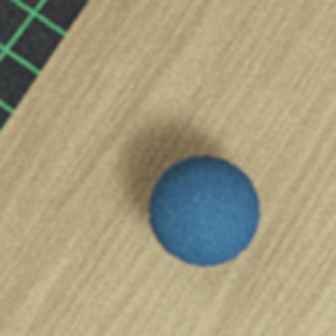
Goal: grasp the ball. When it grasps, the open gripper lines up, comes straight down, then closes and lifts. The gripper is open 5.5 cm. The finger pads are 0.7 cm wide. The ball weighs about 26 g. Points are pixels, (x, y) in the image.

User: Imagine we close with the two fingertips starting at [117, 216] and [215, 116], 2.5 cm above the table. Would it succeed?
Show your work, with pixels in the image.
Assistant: Way in: clear.
The fingers overlap it by 0.7 cm from their tips.
They only catch its edge, so the first finger pushes it aside.
Answer: No
